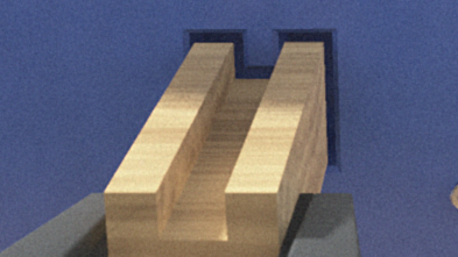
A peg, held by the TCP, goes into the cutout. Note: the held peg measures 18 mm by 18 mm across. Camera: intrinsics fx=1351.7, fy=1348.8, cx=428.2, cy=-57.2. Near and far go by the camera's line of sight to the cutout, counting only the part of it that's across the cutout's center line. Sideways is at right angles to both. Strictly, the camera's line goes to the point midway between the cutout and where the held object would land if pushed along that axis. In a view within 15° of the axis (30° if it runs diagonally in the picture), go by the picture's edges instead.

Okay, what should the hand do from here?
It's lined up and straight, so push it straight in.
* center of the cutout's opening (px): (262, 101)
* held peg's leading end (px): (261, 103)
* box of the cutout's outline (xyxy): [188, 33, 335, 168]
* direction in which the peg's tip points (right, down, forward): [0.02, -0.24, 0.97]
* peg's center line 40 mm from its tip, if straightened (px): (211, 230)
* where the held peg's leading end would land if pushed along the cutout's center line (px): (263, 99)
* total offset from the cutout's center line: 0.4 mm
